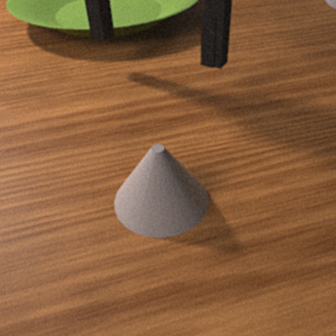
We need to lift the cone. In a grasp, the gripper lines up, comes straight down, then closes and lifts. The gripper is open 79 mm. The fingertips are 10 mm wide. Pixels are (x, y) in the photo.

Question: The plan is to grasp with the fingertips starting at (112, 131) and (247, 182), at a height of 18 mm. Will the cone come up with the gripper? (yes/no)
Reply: no
